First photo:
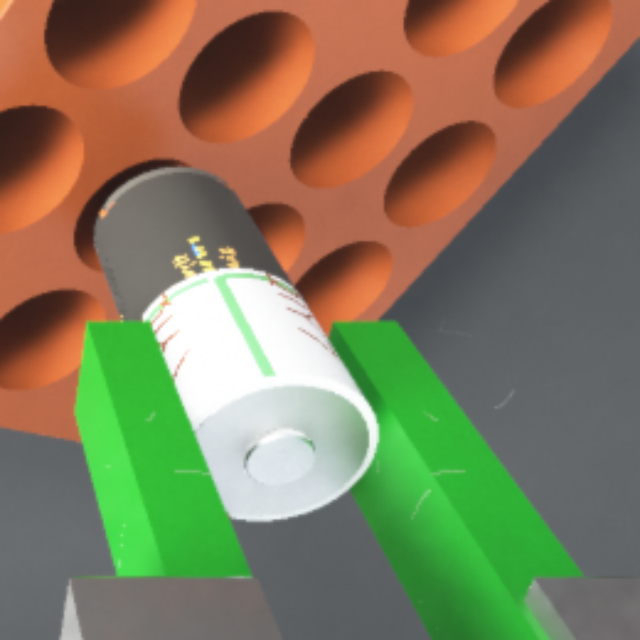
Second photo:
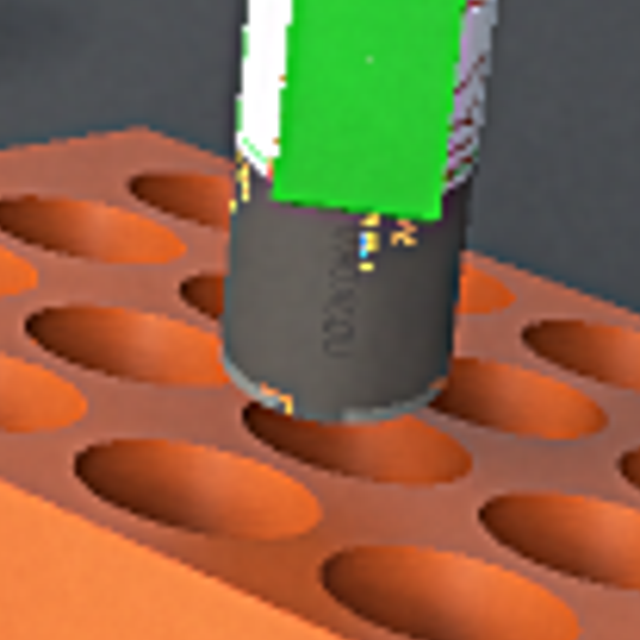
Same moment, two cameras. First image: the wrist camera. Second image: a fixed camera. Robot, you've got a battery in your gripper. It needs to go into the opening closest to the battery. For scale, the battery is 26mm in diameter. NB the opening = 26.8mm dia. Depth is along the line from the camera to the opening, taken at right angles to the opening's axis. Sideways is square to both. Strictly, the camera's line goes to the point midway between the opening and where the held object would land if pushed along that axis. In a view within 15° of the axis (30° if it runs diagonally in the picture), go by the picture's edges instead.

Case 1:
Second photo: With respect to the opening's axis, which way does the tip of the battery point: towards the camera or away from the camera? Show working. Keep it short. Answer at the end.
If it were straight, the battery would be seen about 73° from end-on
It's seen about 56° from end-on
Its back end leans 73 - 56 = 17° towards the camera, so its tip points away from the camera
So: away
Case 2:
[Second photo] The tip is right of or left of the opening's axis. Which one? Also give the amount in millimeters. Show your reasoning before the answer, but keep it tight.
Tip at (334, 358), opening at (357, 438)
Gap along the axis ≈ 8.6 mm
Pushed straight in, it lands at (318, 430)
Its miss has a component of 39.1 px left
Scale that way ≈ 8.9 px/mm
Offset = 39.1 / 8.9 = 4.4 mm
So: left, 4.4 mm
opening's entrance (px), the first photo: (139, 217)
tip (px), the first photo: (168, 229)
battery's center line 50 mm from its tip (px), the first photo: (277, 453)
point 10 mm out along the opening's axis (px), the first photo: (169, 253)
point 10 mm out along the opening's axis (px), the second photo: (375, 354)
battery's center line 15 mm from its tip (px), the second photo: (345, 245)
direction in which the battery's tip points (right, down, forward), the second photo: [-0.05, 0.88, 0.47]
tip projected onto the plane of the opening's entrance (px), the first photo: (142, 199)
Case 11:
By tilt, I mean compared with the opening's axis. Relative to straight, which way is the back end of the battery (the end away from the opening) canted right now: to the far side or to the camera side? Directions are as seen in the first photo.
Camera side
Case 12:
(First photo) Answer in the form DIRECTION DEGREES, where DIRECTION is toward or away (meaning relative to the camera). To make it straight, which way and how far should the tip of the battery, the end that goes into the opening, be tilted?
toward 15
